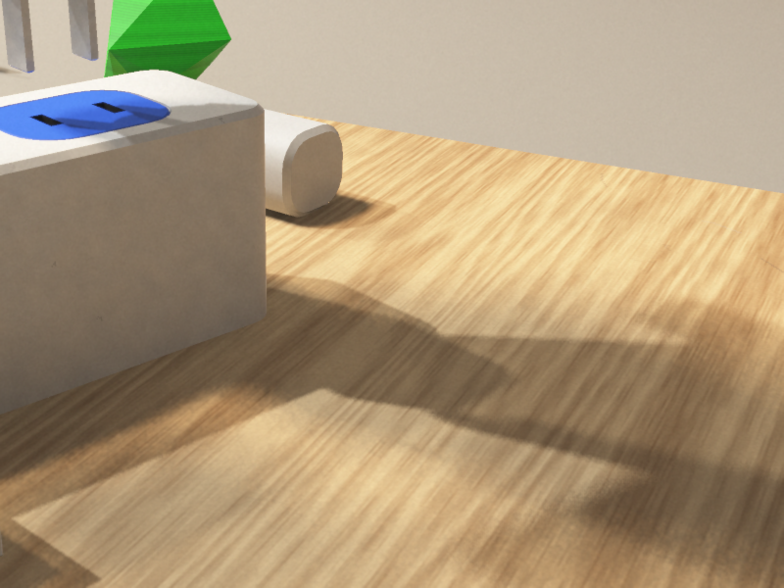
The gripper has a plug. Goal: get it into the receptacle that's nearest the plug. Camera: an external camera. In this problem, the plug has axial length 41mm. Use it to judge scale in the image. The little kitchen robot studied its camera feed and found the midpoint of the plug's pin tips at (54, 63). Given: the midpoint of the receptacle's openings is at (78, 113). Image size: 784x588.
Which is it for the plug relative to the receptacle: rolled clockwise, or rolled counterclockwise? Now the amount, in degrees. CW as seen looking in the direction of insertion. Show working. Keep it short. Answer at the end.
Across its leading end, its midline runs from (17, 70) to (89, 56)
Matched to the receptacle, that would run from (17, 70) to (89, 56)
So it's rolled about 0°
=> 0 degrees
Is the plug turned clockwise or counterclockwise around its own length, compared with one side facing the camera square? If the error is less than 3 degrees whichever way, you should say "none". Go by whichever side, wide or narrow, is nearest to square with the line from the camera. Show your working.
Across its leading end, its midline runs from (17, 70) to (89, 56)
Square to the camera, that would run from (12, 65) to (95, 61)
So it's rolled about 30° counterclockwise
=> Counterclockwise
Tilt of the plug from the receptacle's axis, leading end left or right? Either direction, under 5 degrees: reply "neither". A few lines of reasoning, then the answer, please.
Leading end at (54, 63)
10 mm back along its center line: (49, 6)
If it were straight, that would be at (49, 6)
The difference has a component of 0.4 px left
At about 6.0 px/mm, that's 0.4 / 6.0 = 0.1 mm
Its upper end leans asin(0.1 / 10) = 1° that way, so its leading end points right
=> neither
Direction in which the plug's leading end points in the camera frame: [-0.02, 0.91, 0.42]
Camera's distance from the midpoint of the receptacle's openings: 24.0 cm
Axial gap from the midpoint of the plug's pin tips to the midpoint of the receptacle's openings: 8.8 mm
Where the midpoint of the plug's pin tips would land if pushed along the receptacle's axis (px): (57, 111)
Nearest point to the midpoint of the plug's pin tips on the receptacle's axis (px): (74, 65)
